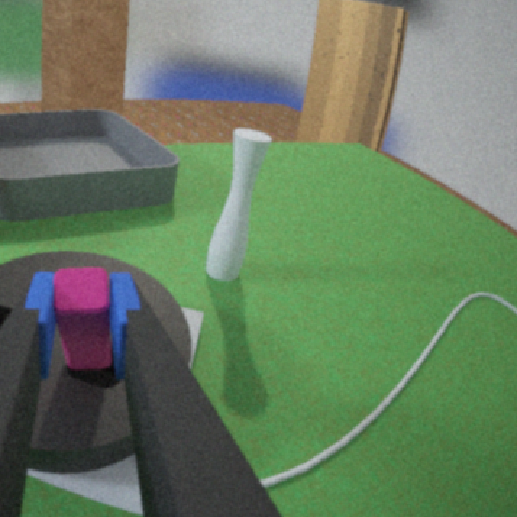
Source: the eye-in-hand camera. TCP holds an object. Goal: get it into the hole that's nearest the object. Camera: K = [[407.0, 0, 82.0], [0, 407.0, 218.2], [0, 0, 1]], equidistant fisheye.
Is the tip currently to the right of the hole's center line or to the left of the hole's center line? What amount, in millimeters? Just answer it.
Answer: Left, 3.7 mm

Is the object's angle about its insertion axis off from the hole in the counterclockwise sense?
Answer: Yes.

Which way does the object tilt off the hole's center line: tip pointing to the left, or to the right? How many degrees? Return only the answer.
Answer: Right, 4 degrees

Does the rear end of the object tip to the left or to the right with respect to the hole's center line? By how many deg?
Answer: Left, 4 degrees

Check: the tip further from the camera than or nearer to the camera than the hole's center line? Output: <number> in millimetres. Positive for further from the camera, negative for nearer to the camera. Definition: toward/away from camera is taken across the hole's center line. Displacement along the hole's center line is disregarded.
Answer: 1.2

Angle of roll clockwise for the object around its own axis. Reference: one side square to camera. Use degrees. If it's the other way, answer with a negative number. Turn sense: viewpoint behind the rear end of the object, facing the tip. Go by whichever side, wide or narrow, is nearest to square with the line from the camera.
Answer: 6

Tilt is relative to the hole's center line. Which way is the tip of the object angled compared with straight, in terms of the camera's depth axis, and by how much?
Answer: Away from the camera, 11°

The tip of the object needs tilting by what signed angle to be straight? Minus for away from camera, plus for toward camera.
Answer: +11°

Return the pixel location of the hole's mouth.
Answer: (98, 361)

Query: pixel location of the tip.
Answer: (88, 350)

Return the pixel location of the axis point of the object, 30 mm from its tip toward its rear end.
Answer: (82, 306)

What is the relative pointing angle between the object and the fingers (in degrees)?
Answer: 56 degrees

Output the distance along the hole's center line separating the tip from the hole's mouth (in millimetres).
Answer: 5.5 mm

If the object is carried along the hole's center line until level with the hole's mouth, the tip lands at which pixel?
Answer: (88, 358)
